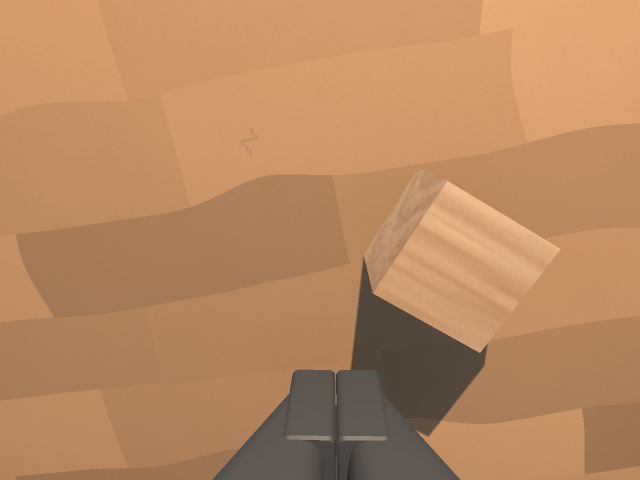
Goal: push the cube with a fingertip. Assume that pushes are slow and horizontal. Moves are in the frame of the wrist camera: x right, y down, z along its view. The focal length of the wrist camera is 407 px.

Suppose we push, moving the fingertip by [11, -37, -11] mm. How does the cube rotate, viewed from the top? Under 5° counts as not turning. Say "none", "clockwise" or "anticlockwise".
clockwise
